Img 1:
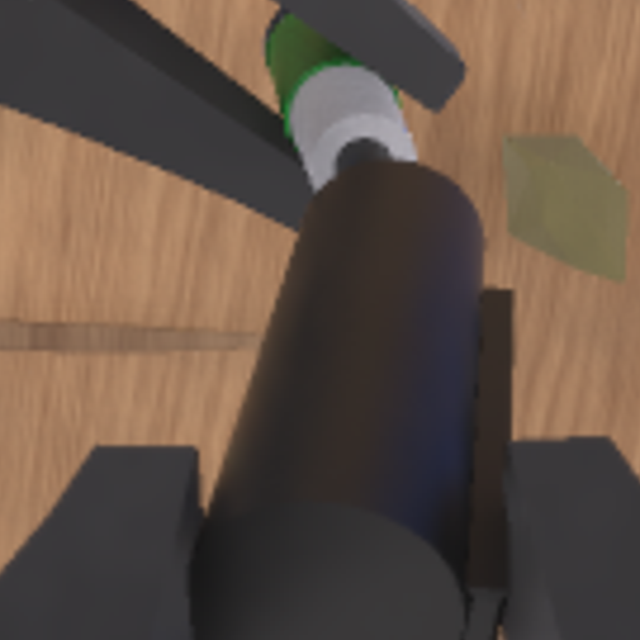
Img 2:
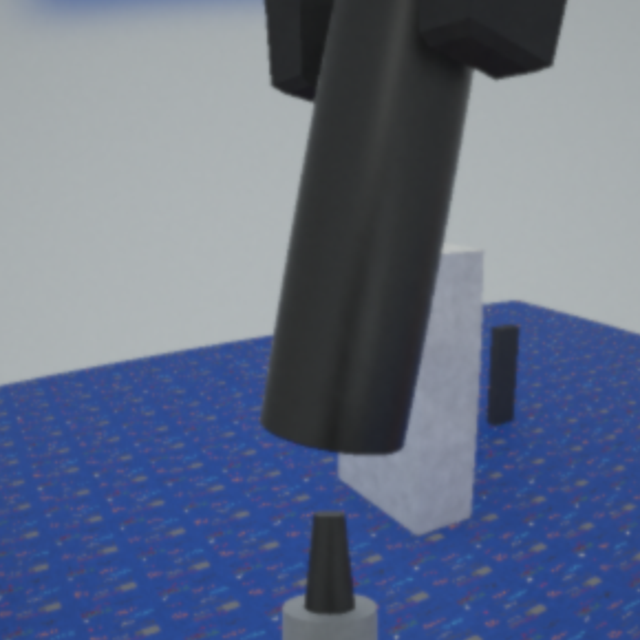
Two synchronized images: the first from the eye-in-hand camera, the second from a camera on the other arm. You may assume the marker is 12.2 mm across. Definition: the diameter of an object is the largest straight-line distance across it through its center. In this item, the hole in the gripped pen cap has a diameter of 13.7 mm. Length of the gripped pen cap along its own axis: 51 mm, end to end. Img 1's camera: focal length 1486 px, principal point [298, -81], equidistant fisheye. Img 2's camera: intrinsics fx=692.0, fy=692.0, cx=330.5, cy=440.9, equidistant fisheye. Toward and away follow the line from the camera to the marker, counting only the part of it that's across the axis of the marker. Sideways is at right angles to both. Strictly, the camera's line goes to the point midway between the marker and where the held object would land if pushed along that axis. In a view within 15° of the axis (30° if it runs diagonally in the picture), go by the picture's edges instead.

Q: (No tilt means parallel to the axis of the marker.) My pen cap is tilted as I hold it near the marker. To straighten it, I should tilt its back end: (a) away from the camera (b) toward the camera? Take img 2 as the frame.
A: a

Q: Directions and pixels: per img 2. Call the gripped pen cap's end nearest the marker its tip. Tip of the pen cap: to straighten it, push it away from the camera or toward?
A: Toward

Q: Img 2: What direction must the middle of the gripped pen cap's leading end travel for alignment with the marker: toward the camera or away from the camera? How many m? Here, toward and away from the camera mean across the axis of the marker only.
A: 0.000 m

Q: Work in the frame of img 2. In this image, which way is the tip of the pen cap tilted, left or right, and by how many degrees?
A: Left, 10 degrees
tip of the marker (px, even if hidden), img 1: [379, 204]
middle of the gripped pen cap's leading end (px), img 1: [392, 243]
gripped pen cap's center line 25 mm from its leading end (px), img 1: [365, 387]
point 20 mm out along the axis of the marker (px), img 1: [414, 290]
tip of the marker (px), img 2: [329, 513]
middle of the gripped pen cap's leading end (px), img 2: [331, 434]
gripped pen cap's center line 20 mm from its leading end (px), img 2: [363, 256]
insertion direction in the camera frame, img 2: [0.01, 1.00, 0.09]
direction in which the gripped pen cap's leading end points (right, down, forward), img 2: [-0.17, 0.96, 0.24]
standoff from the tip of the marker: 0.009 m
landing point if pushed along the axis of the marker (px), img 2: [332, 513]
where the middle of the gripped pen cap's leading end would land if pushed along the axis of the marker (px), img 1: [377, 207]

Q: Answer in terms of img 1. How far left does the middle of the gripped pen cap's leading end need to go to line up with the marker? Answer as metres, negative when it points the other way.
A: 0.000
